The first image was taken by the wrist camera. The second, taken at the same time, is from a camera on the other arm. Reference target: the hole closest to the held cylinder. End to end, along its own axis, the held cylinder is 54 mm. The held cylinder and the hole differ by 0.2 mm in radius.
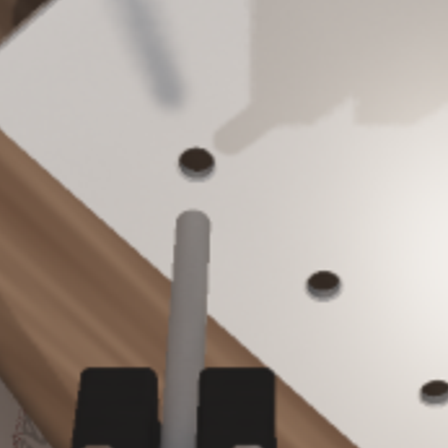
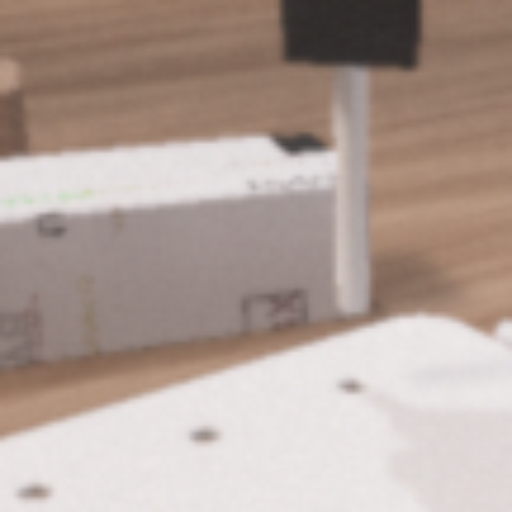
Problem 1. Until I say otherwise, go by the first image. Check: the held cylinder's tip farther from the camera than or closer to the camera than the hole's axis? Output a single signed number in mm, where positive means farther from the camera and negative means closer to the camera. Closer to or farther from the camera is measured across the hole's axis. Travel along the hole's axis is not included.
0
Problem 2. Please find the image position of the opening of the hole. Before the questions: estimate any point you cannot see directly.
[196, 164]
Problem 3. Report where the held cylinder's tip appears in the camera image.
[193, 221]
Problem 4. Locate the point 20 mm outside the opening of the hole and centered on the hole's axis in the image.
[191, 254]
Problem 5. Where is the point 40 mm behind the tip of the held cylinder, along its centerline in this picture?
[180, 439]
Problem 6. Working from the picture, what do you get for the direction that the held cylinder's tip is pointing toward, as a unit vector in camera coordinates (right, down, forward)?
[0.00, -0.66, 0.75]
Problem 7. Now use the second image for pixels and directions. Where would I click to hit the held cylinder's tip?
[353, 306]
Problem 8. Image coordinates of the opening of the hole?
[353, 384]
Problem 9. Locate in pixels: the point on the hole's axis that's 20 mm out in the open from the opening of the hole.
[351, 263]
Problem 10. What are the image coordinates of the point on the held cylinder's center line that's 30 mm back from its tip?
[350, 111]
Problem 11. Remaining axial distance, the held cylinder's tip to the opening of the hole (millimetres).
13 mm
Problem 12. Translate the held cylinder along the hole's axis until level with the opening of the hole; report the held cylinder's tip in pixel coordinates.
[353, 384]
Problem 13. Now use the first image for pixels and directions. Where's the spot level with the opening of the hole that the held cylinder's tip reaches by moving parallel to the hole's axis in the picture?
[196, 164]
